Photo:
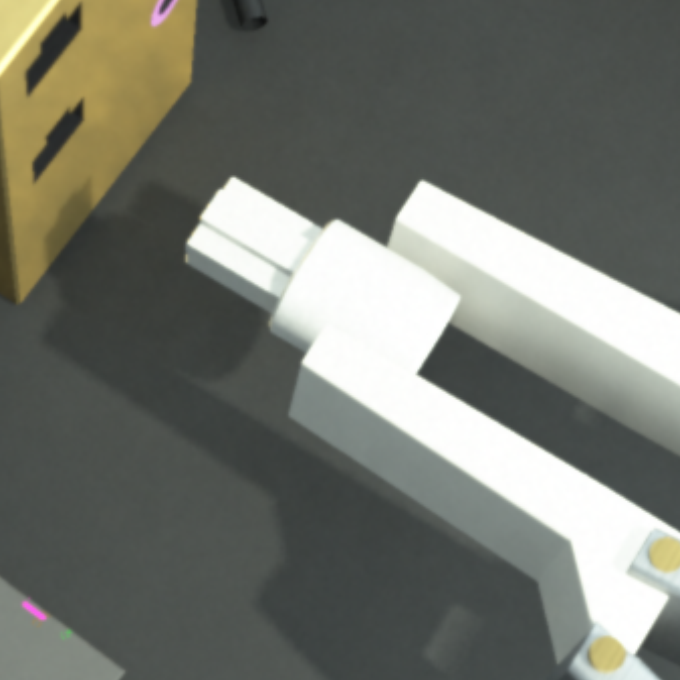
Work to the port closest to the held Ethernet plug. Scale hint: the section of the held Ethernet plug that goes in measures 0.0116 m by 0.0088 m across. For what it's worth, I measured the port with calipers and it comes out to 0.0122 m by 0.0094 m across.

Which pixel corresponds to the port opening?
(58, 140)
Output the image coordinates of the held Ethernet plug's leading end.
(207, 219)
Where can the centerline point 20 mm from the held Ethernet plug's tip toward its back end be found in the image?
(332, 292)
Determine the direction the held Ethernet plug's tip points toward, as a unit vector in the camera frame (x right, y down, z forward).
[-0.84, -0.52, 0.14]
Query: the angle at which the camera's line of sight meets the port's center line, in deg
74
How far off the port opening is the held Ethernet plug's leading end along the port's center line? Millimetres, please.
23.7 mm
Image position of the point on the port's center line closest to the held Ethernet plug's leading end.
(198, 231)
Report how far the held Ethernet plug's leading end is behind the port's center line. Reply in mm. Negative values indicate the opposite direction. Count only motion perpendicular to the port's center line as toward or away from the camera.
+0.9
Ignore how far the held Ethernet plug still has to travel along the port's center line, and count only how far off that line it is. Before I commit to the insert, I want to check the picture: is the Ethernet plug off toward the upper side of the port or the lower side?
It's off toward the upper side in the picture.
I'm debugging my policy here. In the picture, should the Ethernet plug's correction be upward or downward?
Downward
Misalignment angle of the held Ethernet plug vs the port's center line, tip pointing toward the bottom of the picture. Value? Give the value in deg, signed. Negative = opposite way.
+3
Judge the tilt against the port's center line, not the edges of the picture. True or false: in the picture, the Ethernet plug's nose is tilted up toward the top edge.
False
